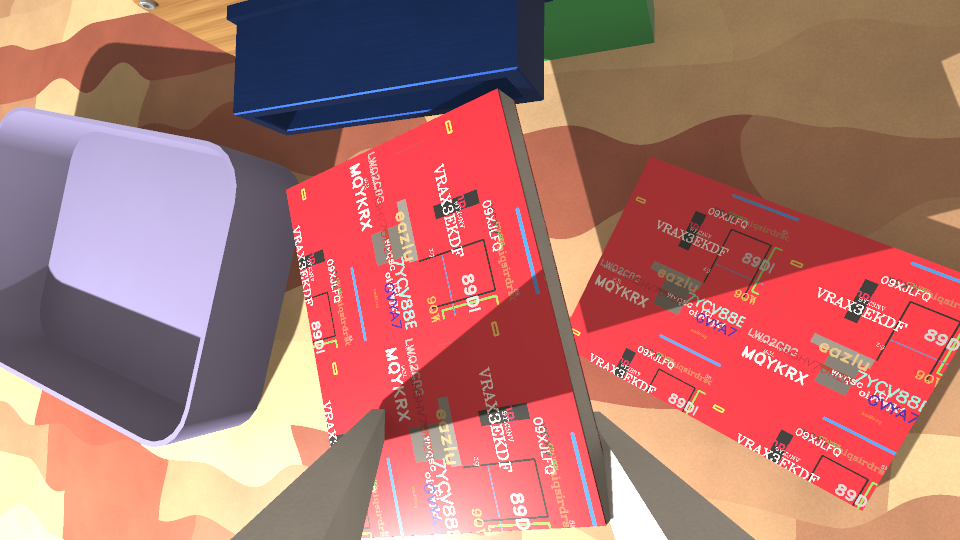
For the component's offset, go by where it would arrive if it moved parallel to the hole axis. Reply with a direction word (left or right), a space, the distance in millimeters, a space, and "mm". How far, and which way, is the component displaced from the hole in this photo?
right 3 mm

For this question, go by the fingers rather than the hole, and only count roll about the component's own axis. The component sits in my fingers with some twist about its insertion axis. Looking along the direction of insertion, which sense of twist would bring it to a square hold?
Clockwise

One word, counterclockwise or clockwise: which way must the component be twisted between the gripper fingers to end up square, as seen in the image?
clockwise

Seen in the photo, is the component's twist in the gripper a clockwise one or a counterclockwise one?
It's a counterclockwise twist.

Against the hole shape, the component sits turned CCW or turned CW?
CCW

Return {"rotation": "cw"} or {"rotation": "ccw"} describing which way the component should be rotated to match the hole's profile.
{"rotation": "cw"}

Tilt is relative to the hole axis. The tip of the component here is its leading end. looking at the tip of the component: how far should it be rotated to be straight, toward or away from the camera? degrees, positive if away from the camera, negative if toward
-8°

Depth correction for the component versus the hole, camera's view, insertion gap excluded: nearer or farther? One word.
nearer

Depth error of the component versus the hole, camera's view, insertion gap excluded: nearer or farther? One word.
farther

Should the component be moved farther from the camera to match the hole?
No

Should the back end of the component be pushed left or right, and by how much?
Left, 12°

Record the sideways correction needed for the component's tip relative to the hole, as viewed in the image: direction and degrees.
Right, 12°

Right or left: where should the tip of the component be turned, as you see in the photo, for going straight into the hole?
right
